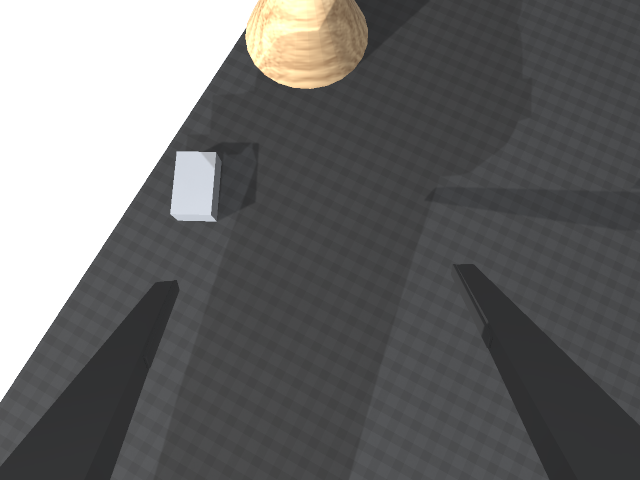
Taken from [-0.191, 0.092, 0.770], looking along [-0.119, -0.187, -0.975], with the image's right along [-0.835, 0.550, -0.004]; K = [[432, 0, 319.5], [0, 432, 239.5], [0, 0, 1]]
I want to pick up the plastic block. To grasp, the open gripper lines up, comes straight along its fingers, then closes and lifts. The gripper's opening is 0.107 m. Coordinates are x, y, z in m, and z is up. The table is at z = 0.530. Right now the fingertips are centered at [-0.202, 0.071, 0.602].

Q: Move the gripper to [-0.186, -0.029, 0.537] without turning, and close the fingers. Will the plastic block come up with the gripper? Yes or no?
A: Yes

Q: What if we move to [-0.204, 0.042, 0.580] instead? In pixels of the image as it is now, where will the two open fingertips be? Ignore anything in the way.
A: [166, 235] and [402, 222]

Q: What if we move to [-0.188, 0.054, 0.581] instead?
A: [146, 276] and [388, 262]

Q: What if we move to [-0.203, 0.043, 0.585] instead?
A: [161, 236] and [403, 222]

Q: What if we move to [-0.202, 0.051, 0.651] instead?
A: [90, 208] and [460, 187]

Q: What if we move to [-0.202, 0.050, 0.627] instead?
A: [125, 225] and [435, 208]

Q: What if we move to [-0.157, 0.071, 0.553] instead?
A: [129, 348] and [347, 335]

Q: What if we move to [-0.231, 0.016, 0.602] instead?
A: [174, 138] and [426, 124]

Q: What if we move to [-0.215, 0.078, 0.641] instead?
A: [183, 266] and [535, 245]
